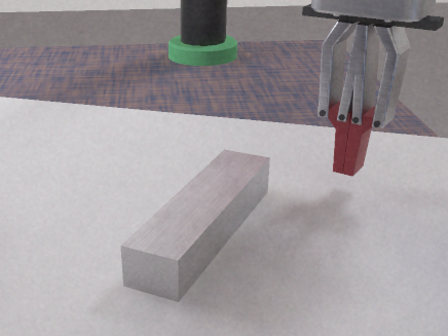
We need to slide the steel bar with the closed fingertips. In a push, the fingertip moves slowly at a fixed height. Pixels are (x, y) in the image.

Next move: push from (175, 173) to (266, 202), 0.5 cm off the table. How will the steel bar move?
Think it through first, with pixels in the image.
In the image, it goes mostly right.
The center of mass is at (204, 215). Projected to the push's height, it's at (204, 227).
The push's line passes above the center of mass.
Pushing right, above the center of mass, turns it clockwise.
Answer: It slides, and turns clockwise by about 35° (seen from above).
